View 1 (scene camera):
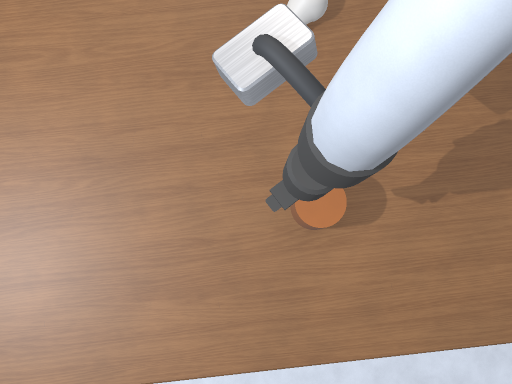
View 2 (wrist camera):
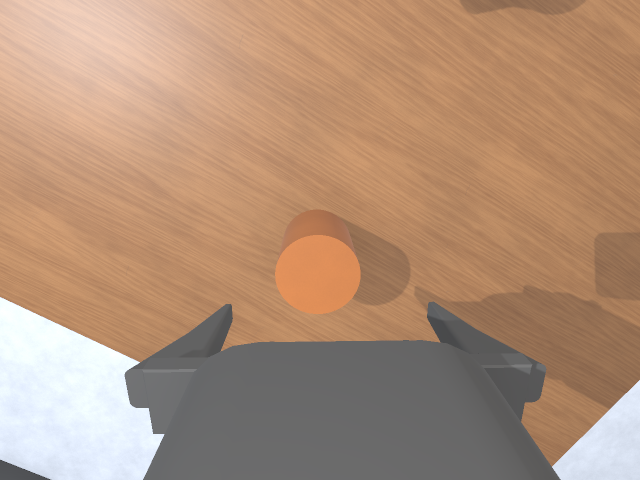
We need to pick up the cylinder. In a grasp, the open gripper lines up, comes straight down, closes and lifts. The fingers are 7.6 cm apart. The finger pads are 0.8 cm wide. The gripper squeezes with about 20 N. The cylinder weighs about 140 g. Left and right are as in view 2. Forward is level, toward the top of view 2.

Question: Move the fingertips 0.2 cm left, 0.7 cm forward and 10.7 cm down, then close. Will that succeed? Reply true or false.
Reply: false
